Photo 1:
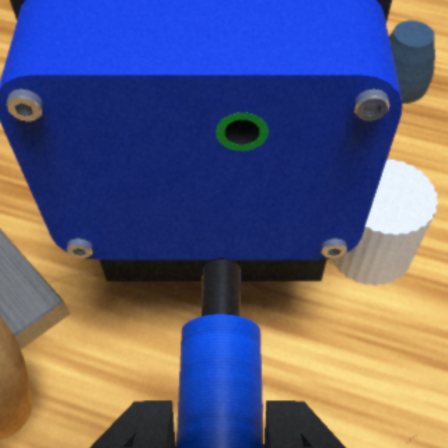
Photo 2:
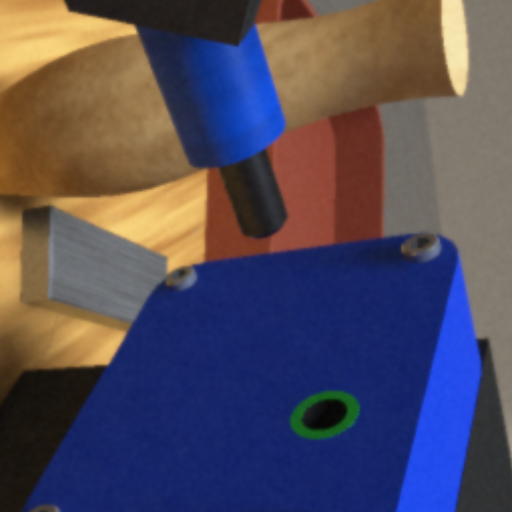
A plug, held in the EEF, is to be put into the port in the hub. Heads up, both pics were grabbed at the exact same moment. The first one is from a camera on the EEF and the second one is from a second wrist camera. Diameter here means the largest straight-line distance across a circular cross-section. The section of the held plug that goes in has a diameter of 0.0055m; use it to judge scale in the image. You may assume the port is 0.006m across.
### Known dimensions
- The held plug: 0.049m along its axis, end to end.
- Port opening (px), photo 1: (242, 132)
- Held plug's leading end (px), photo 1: (221, 264)
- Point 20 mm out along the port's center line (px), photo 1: (243, 229)
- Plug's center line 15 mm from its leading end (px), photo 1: (220, 359)
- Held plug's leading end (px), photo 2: (266, 228)
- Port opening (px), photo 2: (324, 414)
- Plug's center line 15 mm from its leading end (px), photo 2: (223, 105)
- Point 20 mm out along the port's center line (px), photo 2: (279, 287)
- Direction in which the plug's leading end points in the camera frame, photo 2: [0.39, 0.72, 0.58]
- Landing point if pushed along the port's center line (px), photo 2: (325, 397)
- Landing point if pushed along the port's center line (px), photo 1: (222, 135)

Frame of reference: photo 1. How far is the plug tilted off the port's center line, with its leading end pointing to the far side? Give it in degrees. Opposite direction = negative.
0

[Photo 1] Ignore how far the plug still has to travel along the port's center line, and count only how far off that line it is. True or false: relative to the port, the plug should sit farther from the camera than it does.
False

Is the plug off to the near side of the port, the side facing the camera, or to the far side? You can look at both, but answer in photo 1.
far

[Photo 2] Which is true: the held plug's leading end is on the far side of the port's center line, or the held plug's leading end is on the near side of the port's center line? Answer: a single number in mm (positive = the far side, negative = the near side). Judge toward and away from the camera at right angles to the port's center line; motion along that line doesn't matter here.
3.2

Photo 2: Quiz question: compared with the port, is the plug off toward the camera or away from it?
Away from it
